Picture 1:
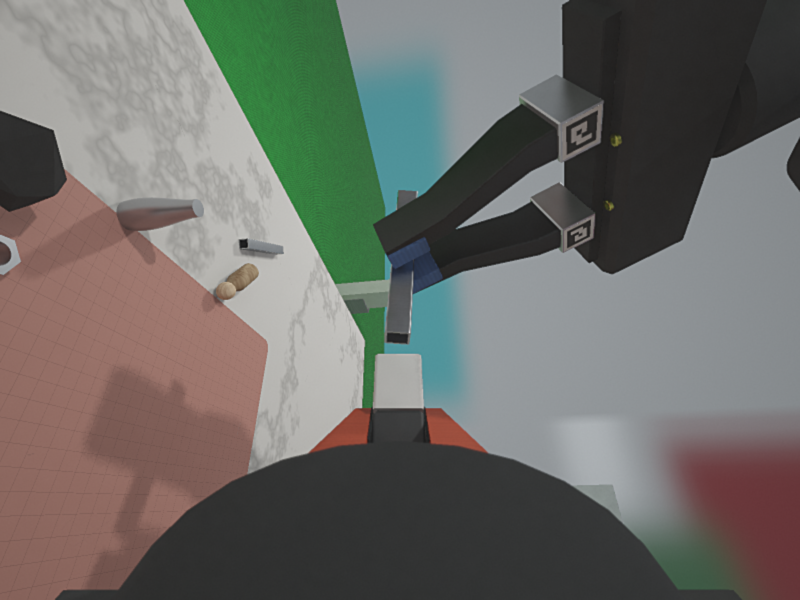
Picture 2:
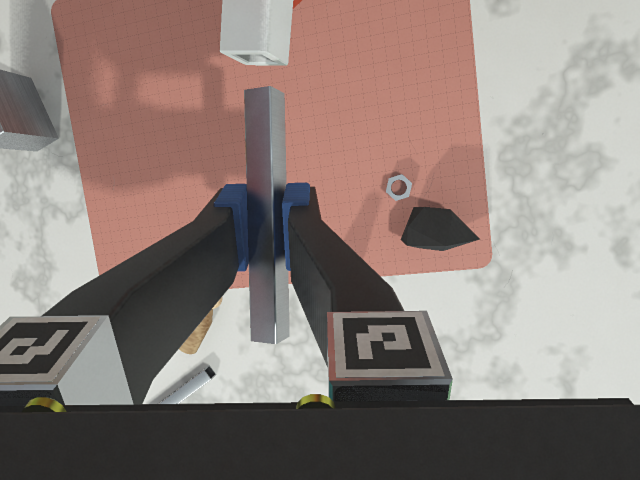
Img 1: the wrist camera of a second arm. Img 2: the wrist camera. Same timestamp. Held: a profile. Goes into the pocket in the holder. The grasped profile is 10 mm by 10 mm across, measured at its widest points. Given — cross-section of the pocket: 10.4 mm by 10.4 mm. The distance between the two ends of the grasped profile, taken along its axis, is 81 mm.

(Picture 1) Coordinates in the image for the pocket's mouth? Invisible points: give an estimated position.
x=398, y=365

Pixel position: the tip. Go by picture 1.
x=397, y=338

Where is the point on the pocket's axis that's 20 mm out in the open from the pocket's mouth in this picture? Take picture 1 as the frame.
x=398, y=324

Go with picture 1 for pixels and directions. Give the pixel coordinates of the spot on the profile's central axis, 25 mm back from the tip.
x=400, y=286

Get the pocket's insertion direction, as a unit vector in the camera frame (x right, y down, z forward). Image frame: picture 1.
[0.00, 0.73, -0.69]

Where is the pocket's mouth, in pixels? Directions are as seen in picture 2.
x=254, y=59

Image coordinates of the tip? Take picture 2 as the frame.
x=264, y=91

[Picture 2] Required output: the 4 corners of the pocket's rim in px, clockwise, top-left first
x=232, y=54, x=261, y=55, x=276, y=63, x=248, y=63

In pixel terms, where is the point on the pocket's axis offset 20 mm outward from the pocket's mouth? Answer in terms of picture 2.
x=250, y=122

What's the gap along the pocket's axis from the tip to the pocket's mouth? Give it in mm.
10 mm

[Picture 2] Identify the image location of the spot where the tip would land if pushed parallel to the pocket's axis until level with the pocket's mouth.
x=266, y=59

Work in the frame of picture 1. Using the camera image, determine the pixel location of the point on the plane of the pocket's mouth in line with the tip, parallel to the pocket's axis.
x=397, y=359

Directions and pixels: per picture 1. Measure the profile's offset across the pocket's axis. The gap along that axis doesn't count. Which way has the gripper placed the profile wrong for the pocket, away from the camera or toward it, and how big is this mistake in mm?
Toward the camera, 4 mm.

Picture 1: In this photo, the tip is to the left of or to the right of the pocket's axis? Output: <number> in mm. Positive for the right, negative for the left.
0

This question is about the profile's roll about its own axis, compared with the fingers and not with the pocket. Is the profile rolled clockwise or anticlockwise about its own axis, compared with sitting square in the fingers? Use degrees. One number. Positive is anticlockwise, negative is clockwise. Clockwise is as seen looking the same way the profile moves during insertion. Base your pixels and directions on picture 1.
+23

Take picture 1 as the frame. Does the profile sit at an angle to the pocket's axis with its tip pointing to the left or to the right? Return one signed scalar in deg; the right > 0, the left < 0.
-3

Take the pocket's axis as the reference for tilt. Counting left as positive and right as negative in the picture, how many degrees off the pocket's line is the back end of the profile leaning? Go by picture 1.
-3°

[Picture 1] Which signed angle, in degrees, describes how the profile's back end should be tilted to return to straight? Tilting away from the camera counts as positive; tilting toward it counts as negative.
+8°

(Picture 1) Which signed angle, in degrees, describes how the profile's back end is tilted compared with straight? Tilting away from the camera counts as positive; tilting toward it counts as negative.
-8°

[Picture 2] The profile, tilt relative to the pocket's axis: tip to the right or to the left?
left

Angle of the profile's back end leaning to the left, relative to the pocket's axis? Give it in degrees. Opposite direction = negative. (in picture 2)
-5

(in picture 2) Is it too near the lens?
Yes

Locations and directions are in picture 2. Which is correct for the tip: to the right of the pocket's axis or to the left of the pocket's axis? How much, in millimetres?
4 mm right
